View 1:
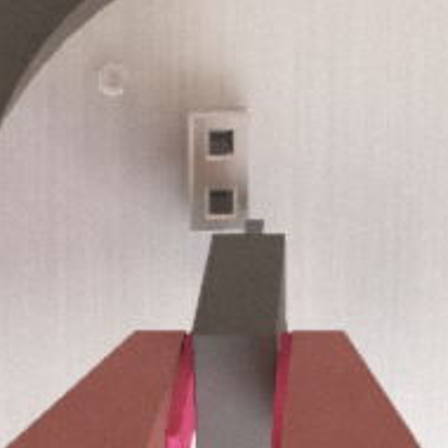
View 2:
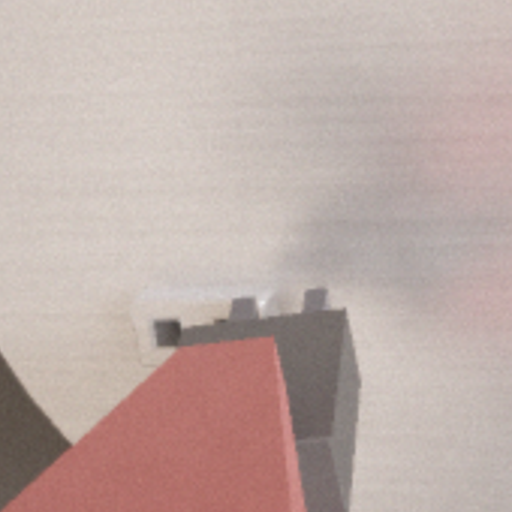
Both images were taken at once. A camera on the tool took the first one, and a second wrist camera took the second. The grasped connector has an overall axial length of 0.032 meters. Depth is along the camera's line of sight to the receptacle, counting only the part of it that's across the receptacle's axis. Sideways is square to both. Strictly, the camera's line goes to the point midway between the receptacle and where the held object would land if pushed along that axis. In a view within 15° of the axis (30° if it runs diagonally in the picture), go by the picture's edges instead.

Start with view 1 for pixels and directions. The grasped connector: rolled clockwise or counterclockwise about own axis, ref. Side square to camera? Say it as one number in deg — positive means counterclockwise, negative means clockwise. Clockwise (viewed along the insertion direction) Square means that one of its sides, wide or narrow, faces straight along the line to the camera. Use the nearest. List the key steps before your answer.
Across its leading end, its midline runs from (247, 255) to (265, 255)
Square to the camera, that would run from (247, 253) to (265, 256)
So it's rolled about 8° counterclockwise
=> +8
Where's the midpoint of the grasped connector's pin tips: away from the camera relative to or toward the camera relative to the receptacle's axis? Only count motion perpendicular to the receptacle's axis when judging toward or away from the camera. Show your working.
View 1: leading end at (256, 255), receptacle at (221, 173)
View 2: leading end at (281, 302), receptacle at (199, 335)
Let g be the gap along the axis, d the offset away from view 1's camera, and s the offset to the right in view 1
s ≈ 0.0 mm
In view 1 it looks 11.7 mm out along the axis: 0.25 g + 0.97 d = 11.7
In view 2 it looks -8.7 mm out along the axis: 0.52 g - 0.81 d - 0.28 s = -8.7
Solving: g = 1.5 mm, d = 11.7 mm
=> Away
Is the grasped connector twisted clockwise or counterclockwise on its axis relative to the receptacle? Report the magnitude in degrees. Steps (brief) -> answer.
Across its leading end, its midline runs from (247, 255) to (265, 255)
Matched to the receptacle, that would run from (247, 254) to (265, 255)
So it's rolled about 2° counterclockwise
=> Counterclockwise, 2°
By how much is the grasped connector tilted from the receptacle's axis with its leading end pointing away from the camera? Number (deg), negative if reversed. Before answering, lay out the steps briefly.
Leading end at (256, 255)
30 mm back along its center line: (237, 389)
If it were straight, that would be at (291, 336)
The difference has a component of 28.9 px away from the camera
At about 8.72 px/mm, that's 28.9 / 8.72 = 3.3 mm
Its back end leans asin(3.3 / 30) = 6° that way, so its leading end points toward the camera
=> -6
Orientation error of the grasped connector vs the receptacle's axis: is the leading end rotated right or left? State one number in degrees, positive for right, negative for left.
+15
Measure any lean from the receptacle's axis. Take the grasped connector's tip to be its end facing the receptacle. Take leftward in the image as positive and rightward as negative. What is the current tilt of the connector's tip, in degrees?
-15°
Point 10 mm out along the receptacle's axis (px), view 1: (229, 191)
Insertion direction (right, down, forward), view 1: [-0.20, -0.08, 0.98]
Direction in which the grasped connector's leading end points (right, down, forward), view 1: [0.00, -0.28, 0.96]
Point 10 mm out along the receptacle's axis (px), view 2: (165, 370)
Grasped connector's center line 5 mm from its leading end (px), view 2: (277, 326)
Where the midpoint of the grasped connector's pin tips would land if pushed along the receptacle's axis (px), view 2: (286, 297)
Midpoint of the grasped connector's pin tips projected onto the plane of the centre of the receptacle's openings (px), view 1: (254, 252)
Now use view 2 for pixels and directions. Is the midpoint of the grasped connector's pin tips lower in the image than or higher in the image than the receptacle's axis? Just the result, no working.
Higher
